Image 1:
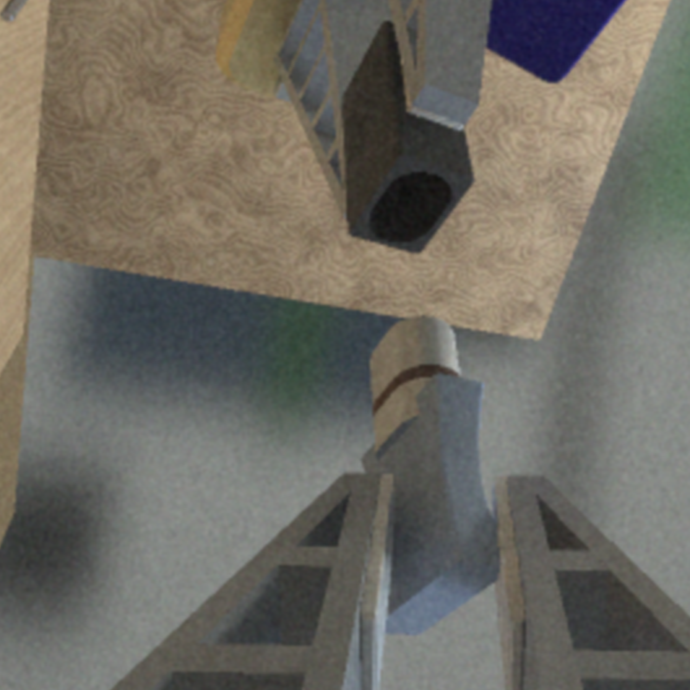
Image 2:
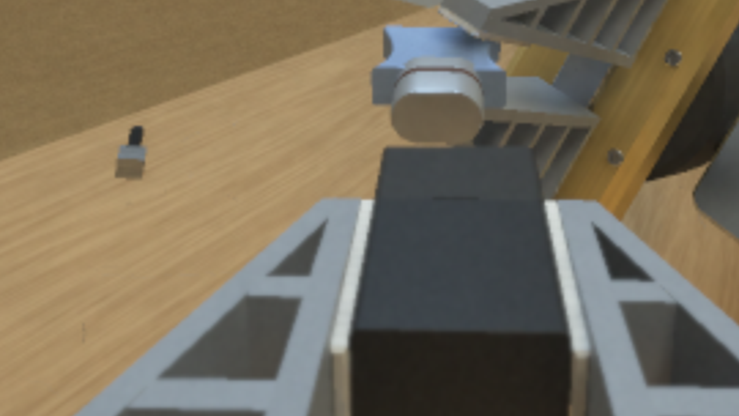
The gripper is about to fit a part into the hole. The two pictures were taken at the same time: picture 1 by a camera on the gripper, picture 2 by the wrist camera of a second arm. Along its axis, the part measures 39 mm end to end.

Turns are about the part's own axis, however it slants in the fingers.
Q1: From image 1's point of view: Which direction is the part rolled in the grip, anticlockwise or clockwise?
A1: clockwise
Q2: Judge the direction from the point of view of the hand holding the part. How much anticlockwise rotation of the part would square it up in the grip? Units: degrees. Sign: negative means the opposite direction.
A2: 28
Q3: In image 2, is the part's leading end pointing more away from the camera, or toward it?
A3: toward
